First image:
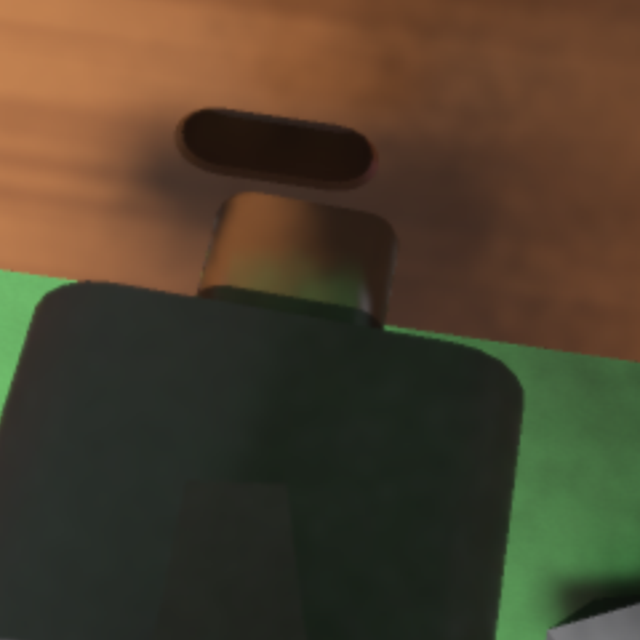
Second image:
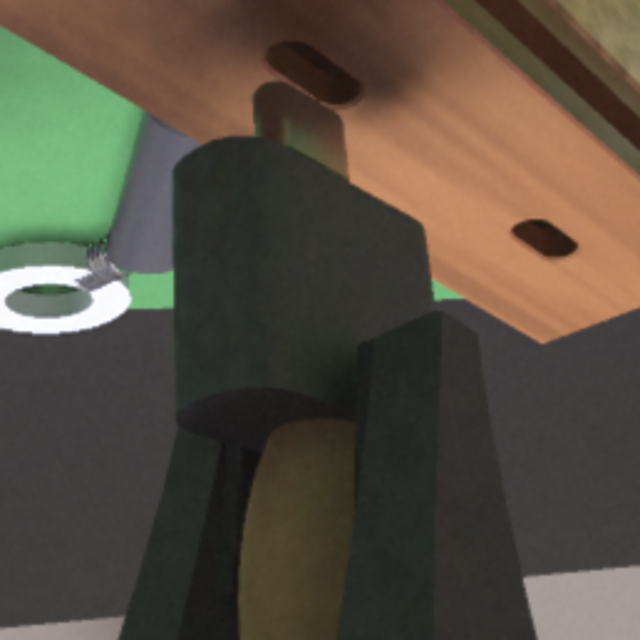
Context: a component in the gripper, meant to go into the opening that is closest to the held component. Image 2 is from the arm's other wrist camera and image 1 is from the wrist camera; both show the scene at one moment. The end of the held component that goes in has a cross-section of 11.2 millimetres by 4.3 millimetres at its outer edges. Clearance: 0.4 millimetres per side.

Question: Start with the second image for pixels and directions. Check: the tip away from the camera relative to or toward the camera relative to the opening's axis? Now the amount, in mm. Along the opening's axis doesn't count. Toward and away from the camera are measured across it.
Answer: Toward, 2 mm
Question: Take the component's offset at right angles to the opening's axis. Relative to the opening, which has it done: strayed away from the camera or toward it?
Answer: toward
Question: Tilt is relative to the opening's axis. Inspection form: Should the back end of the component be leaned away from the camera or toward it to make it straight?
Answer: The back end should be leaned 2° toward the camera.
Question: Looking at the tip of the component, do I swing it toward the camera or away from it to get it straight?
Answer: Away
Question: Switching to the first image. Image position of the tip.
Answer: x=309, y=224
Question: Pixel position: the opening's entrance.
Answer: x=276, y=150
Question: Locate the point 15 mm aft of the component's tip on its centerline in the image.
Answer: x=266, y=422
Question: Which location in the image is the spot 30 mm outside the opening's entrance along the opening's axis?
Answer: x=208, y=557
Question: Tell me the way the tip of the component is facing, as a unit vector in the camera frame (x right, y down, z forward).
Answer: [0.16, -0.82, 0.55]
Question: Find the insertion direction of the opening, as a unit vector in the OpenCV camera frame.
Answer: [0.11, -0.82, 0.56]
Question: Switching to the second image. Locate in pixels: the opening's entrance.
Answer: x=314, y=76
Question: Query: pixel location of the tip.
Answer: x=298, y=108
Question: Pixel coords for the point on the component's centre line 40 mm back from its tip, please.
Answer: x=329, y=504
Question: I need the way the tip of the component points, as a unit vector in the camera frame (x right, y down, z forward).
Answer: [-0.09, -0.88, 0.46]
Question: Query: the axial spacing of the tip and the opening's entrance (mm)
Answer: 6 mm
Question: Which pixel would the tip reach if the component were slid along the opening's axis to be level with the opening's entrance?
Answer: x=297, y=64
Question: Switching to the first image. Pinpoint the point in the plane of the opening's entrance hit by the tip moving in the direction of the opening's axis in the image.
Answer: x=319, y=157
